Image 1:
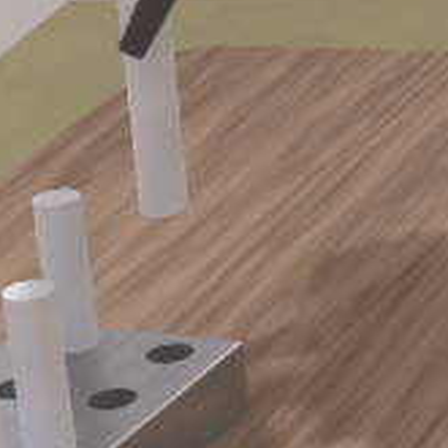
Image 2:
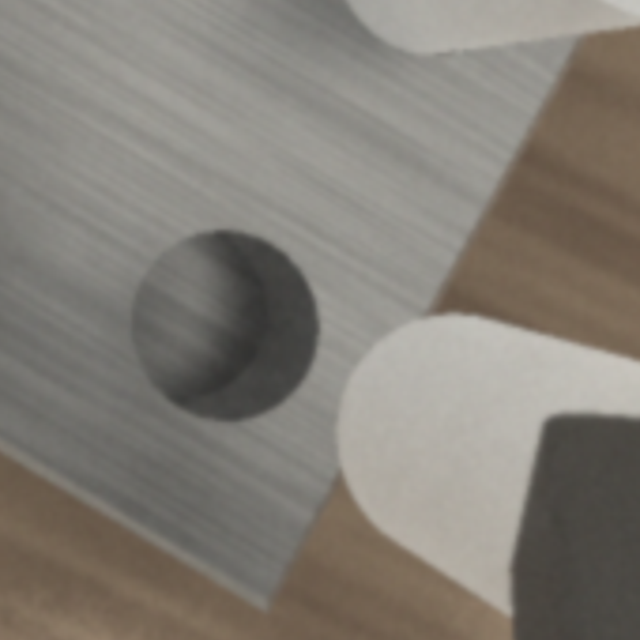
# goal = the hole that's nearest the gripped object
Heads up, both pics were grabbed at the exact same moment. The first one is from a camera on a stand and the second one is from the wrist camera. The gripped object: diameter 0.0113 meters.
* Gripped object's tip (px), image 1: (164,208)
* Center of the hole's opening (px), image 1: (169,353)
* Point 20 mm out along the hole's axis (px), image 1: (160,276)
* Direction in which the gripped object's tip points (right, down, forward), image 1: [0.04, 0.95, 0.31]
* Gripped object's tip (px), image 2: (457,437)
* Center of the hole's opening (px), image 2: (225,325)
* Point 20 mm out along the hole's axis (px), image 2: (303,351)
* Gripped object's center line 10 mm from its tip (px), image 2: (524,467)
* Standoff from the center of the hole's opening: 35.7 mm
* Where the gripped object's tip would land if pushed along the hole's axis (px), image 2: (282,371)
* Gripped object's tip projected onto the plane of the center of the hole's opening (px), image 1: (181,346)
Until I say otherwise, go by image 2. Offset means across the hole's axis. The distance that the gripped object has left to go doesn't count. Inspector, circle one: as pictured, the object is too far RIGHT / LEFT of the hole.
Right
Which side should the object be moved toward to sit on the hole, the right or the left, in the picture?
left
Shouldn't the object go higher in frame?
Yes
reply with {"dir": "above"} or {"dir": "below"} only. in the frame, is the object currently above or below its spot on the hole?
{"dir": "below"}
